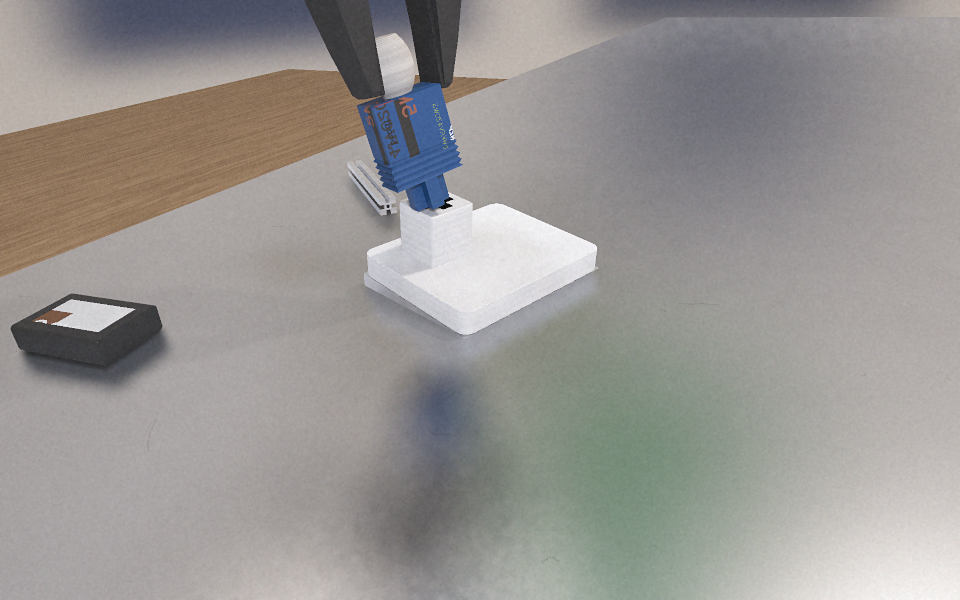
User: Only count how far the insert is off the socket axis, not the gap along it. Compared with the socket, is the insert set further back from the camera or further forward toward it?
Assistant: Further forward
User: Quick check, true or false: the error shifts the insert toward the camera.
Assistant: True
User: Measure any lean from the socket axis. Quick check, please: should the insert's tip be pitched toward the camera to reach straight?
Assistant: No
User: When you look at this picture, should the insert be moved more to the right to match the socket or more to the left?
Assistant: right
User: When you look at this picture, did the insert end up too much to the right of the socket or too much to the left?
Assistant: left
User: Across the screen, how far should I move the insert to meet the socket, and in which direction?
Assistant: 2.3 mm to the right
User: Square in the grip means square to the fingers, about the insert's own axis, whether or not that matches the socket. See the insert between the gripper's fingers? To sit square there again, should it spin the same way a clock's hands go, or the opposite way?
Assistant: It should spin the opposite way to a clock's hands, by 13°.
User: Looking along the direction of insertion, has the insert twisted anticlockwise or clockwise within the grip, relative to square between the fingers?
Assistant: clockwise
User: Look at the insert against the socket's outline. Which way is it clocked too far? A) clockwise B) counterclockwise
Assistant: A
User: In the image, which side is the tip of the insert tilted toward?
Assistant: Right
